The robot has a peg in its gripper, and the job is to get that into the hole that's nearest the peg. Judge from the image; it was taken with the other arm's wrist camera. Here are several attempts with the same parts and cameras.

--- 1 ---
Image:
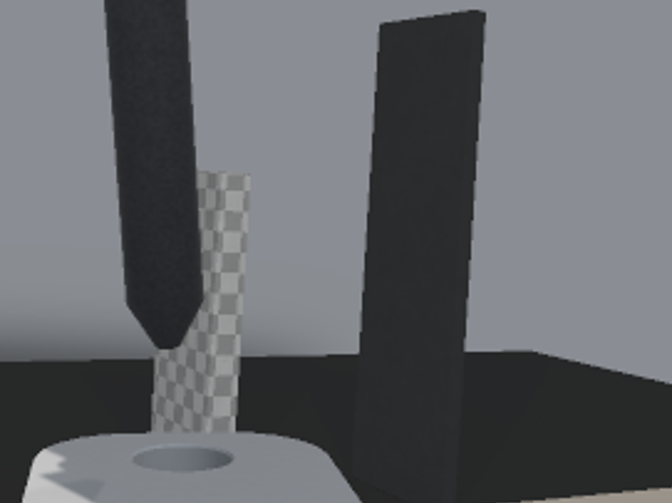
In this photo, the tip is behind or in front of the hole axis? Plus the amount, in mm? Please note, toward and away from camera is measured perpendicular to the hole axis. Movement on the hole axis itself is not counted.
behind, 1.2 mm

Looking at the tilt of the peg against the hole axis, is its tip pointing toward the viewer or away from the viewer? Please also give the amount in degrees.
away, 10 degrees

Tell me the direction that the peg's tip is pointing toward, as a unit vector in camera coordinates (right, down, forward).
[0.07, 0.98, 0.20]

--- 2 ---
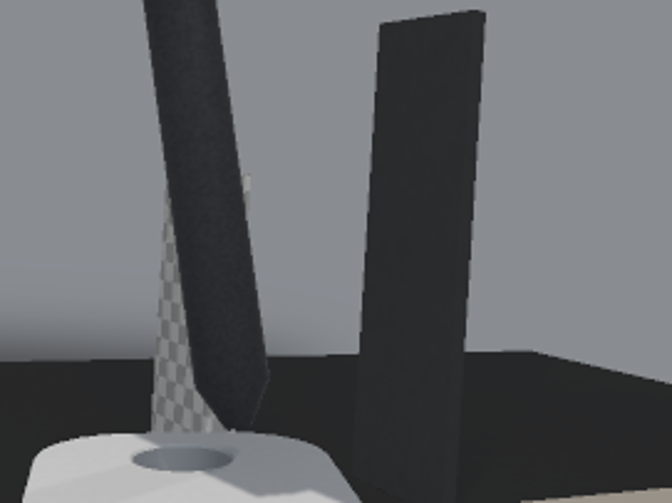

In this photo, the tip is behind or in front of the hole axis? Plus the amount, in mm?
behind, 3.1 mm

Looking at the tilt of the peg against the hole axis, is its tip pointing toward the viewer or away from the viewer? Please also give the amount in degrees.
toward, 7 degrees

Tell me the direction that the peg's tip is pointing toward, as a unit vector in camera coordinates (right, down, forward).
[0.13, 0.99, -0.11]

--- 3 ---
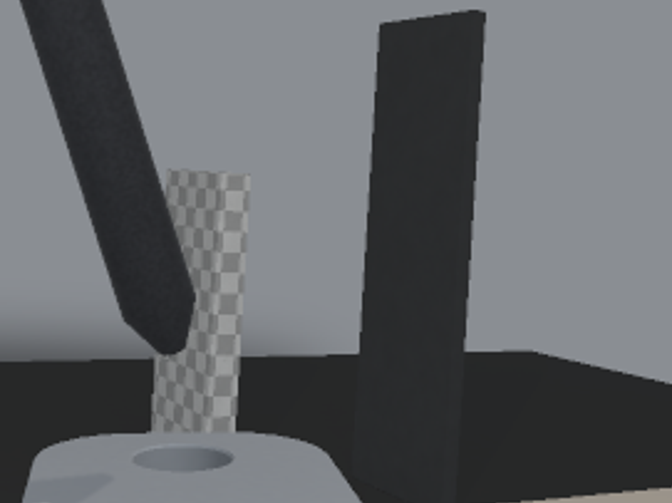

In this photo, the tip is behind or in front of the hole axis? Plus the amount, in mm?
behind, 1.9 mm

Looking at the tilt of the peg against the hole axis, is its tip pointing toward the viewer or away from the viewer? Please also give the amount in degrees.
away, 4 degrees

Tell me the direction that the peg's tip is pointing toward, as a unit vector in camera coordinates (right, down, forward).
[0.30, 0.95, 0.08]

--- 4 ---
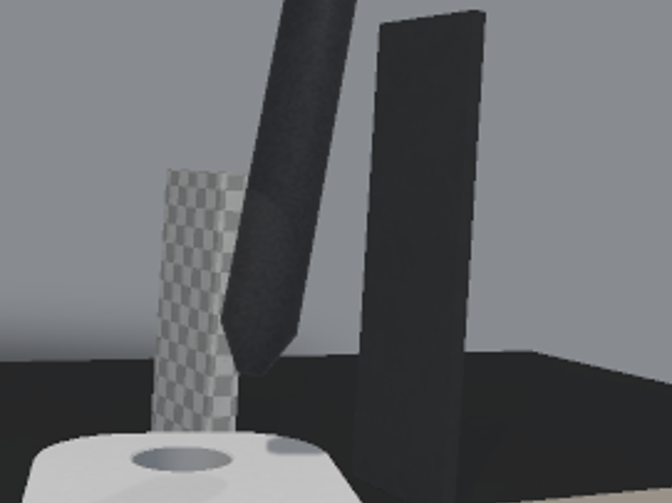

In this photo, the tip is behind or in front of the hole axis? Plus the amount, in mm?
behind, 0.3 mm

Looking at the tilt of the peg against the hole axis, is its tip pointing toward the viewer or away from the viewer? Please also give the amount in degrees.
toward, 17 degrees

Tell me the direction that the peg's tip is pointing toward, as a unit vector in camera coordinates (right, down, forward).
[-0.21, 0.94, -0.26]

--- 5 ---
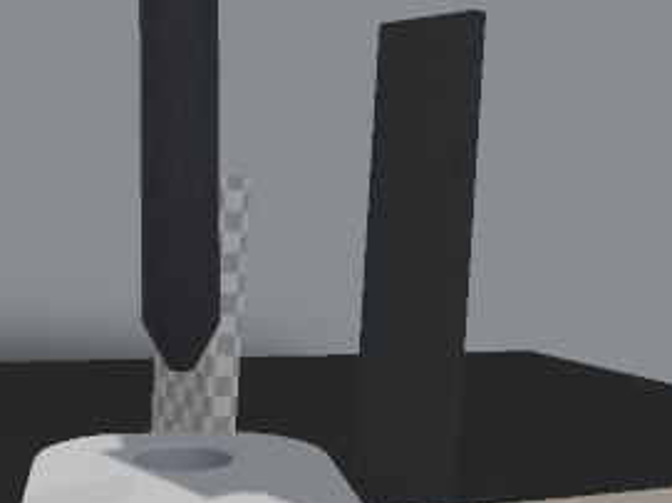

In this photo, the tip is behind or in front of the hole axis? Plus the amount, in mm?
0.0 mm

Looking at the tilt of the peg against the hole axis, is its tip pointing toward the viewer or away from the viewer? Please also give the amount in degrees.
0 degrees

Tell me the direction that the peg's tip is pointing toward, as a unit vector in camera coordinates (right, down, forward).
[0.01, 1.00, 0.02]

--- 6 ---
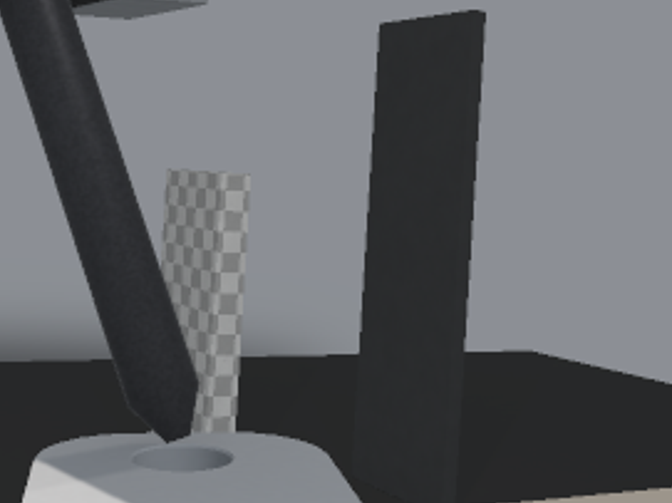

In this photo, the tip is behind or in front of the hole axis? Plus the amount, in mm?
behind, 3.2 mm

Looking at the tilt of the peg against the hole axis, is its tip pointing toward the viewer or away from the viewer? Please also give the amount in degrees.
toward, 11 degrees

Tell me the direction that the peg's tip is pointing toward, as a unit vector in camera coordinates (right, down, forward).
[0.32, 0.93, -0.17]

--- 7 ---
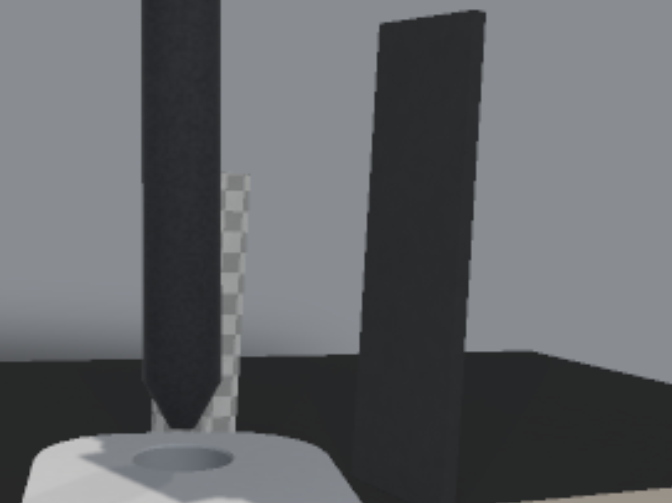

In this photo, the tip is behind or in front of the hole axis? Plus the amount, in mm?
0.0 mm

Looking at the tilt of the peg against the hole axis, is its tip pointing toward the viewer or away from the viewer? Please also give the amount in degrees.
0 degrees

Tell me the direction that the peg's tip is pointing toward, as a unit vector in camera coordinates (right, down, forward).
[0.00, 1.00, 0.03]

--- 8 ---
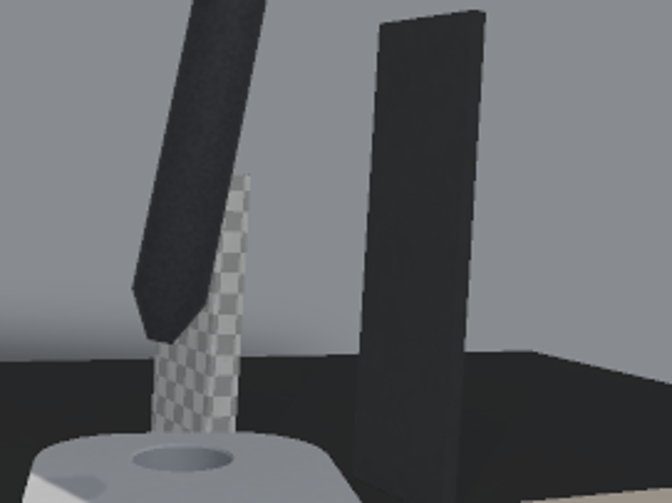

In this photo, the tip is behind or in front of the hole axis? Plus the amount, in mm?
behind, 1.9 mm

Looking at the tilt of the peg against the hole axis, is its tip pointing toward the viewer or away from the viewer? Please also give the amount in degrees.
toward, 11 degrees

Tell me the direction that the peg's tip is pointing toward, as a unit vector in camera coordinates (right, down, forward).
[-0.20, 0.96, -0.17]
